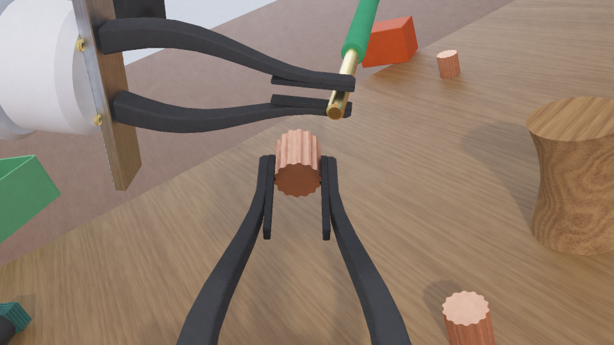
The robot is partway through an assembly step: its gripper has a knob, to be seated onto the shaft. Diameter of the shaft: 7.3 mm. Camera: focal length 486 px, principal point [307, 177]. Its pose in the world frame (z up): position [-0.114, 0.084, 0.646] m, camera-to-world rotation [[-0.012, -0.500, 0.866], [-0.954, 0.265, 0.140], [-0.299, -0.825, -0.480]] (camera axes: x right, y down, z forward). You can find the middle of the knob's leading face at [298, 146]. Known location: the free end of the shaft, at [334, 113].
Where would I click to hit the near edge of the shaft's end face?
[336, 107]

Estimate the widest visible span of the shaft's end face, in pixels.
13

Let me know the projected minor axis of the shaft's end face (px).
11

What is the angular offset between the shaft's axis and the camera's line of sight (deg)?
30

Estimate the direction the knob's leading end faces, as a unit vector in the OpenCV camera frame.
[0.00, -0.69, 0.73]

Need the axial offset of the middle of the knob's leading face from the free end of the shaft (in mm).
22.7

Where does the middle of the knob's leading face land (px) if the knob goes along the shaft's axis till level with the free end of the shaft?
[309, 116]

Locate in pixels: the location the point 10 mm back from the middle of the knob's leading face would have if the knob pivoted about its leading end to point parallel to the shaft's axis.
[292, 161]

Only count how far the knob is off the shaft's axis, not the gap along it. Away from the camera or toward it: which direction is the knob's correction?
Toward the camera.

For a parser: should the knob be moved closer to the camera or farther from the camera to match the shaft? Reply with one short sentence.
It should be moved closer to the camera.

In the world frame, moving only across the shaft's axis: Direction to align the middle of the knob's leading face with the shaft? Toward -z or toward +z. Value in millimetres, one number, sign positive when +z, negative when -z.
-0.7

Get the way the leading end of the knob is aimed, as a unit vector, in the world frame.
[0.97, -0.08, 0.22]

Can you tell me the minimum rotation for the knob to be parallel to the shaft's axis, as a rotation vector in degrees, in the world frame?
[3, 9, -9]

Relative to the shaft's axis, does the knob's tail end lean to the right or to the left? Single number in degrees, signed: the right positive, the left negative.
13

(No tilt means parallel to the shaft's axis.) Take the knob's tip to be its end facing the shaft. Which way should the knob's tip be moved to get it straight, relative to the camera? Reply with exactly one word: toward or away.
away

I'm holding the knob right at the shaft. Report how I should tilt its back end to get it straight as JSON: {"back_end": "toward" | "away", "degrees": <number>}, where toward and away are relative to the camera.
{"back_end": "toward", "degrees": 3}

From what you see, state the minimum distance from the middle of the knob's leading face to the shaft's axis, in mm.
10.5
